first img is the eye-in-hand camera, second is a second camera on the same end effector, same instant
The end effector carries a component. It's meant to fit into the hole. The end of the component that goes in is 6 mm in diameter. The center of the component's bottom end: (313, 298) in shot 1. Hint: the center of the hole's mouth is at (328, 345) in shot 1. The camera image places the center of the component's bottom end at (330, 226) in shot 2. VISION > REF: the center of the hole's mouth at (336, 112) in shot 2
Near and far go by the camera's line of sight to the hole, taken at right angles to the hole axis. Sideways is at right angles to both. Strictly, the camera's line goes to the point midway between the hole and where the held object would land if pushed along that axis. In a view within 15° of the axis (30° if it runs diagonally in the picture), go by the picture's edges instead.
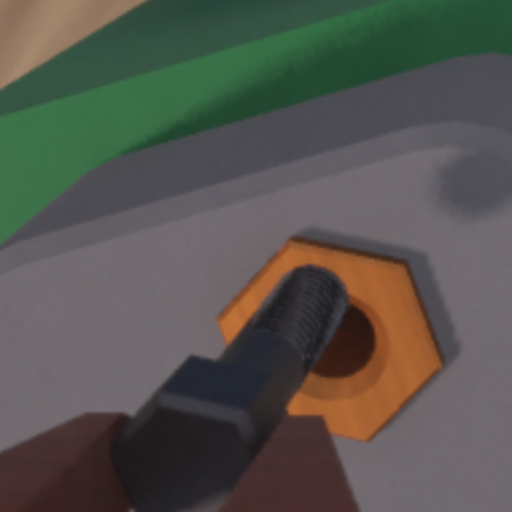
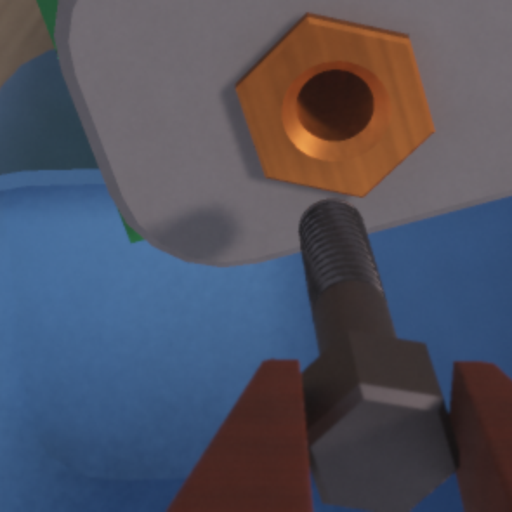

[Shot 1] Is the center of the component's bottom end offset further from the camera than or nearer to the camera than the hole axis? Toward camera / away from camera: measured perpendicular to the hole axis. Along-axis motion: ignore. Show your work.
Shot 1: tip at (313, 298), hole at (328, 345)
Shot 2: tip at (330, 226), hole at (336, 112)
Let g be the gap along the axis, d the offset away from shot 1's camera, and s the offset to the right in shot 1
s ≈ -3.0 mm
In shot 1 it looks -2.7 mm out along the axis: 0.46 g + 0.89 d + 0.02 s = -2.7
In shot 2 it looks 9.8 mm out along the axis: 0.42 g - 0.67 d - 0.61 s = 9.8
Solving: g = 7.8 mm, d = -7.0 mm
Answer: Nearer
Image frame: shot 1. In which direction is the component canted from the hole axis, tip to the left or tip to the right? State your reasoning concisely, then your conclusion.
Tip at (313, 298)
20 mm back along its center line: (228, 416)
If it were straight, that would be at (241, 416)
The difference has a component of 11.4 px to the left
At about 15.37 px/mm, that's 11.4 / 15.37 = 0.7 mm
Its back end leans asin(0.7 / 20) = 2° that way, so its tip points to the right
Answer: Right
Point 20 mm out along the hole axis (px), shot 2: (358, 223)
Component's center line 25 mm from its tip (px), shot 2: (376, 429)
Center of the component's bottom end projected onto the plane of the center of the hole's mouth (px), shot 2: (324, 184)
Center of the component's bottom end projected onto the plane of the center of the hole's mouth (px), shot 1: (334, 262)
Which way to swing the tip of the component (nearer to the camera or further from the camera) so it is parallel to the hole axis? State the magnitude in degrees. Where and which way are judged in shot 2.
0 degrees
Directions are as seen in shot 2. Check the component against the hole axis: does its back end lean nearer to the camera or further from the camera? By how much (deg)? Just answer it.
0 degrees
